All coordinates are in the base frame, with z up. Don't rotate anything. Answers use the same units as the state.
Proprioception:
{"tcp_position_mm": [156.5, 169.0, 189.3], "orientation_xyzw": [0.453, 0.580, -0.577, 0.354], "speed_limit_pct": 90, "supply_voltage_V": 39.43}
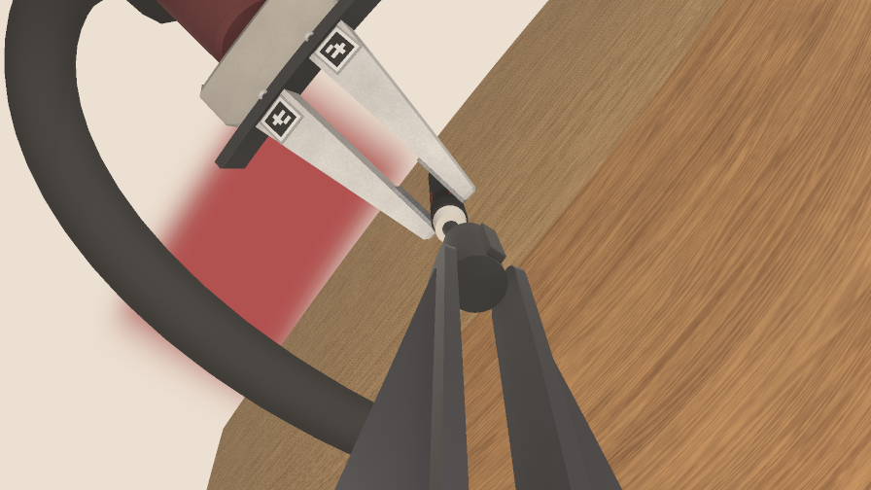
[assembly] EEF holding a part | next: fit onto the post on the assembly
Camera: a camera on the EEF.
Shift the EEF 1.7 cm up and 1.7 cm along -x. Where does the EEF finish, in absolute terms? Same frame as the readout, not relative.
[139.5, 169.0, 206.3]
